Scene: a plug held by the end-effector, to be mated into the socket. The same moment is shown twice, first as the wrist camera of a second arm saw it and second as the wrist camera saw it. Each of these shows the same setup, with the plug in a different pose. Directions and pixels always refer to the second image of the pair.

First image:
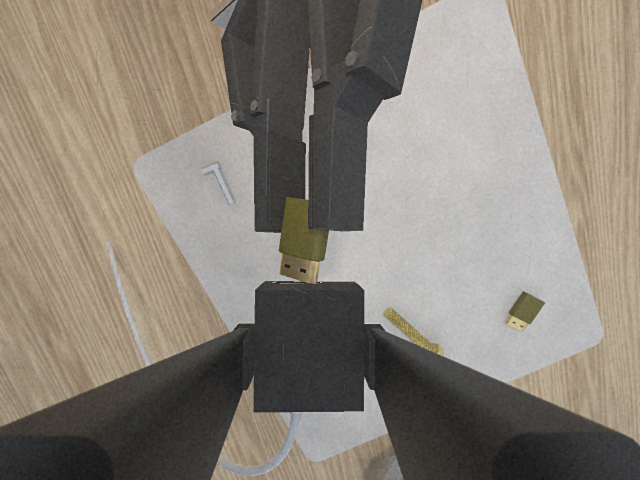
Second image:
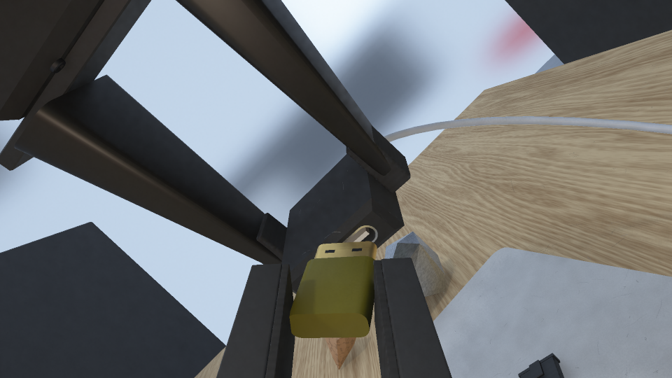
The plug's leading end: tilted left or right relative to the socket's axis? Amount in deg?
10° right
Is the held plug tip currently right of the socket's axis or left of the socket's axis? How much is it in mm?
1.2 mm left
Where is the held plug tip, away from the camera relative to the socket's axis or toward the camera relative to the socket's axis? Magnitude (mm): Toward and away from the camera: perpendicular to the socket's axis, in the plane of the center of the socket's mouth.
1.3 mm toward
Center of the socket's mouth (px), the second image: (350, 248)

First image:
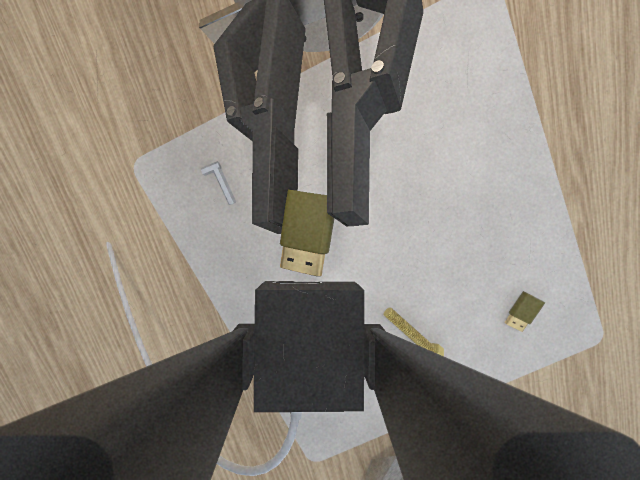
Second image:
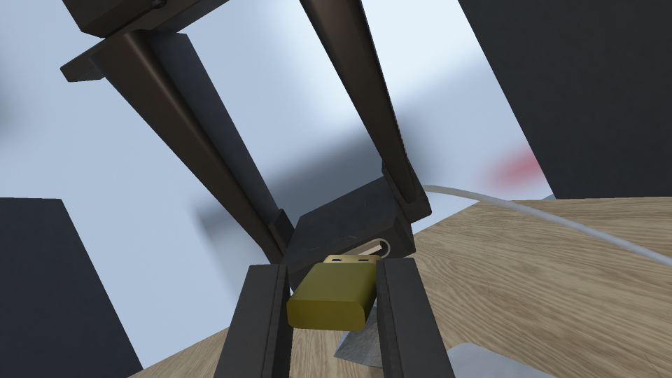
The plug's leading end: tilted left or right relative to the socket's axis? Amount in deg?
11° right
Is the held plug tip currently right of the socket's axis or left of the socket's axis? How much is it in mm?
1.7 mm left
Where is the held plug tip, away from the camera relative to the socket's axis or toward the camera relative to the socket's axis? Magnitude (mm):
0.5 mm toward
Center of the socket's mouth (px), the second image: (360, 257)

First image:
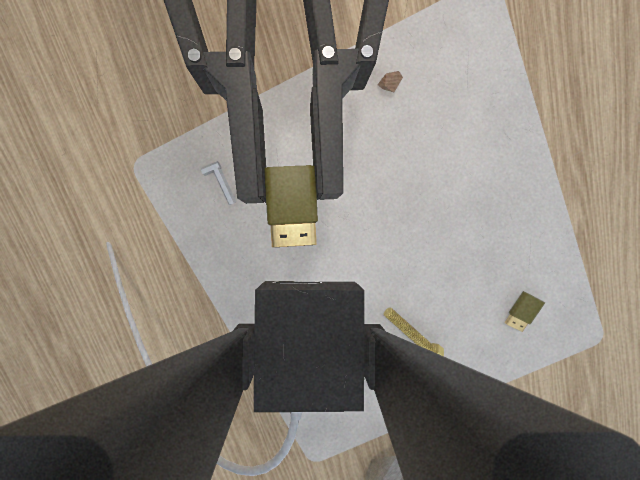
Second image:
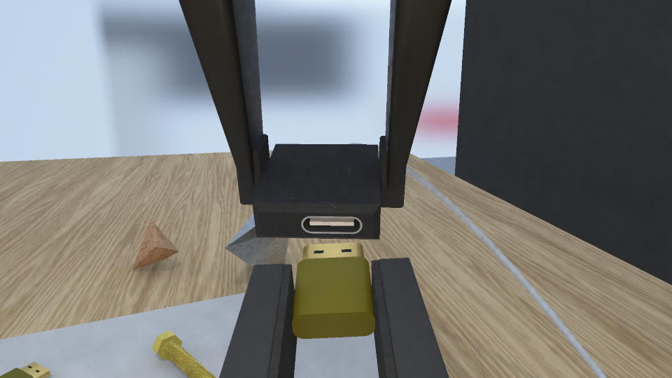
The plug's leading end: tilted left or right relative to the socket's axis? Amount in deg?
4° left
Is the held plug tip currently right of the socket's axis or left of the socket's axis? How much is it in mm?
1.3 mm right
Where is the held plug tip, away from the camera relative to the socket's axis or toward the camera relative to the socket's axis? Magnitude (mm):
1.3 mm toward
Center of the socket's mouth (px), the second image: (331, 225)

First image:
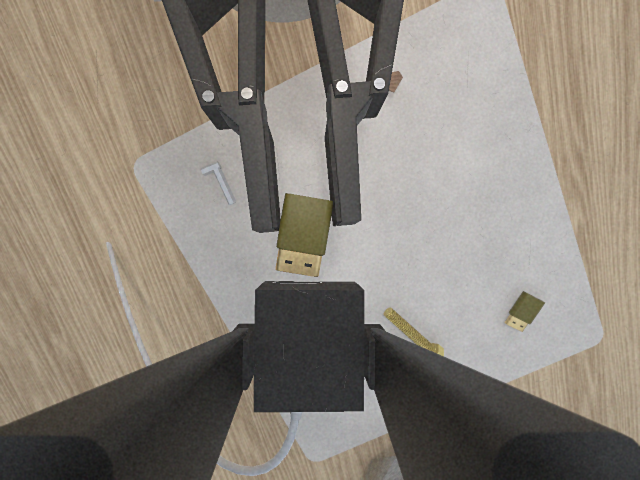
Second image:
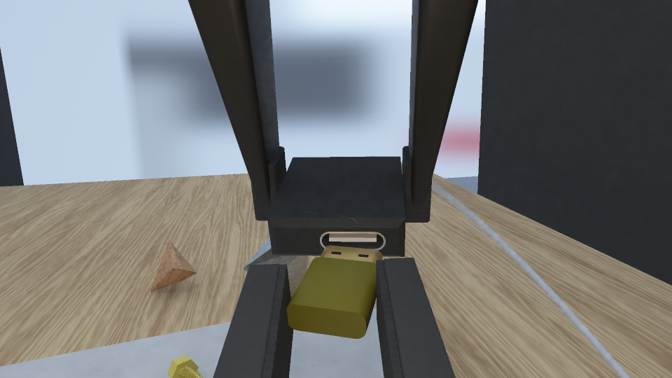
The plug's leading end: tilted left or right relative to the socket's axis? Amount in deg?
9° right
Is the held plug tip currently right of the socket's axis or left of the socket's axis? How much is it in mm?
0.6 mm right
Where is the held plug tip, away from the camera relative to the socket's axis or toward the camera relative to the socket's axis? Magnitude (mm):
2.3 mm away
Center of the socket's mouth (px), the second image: (352, 241)
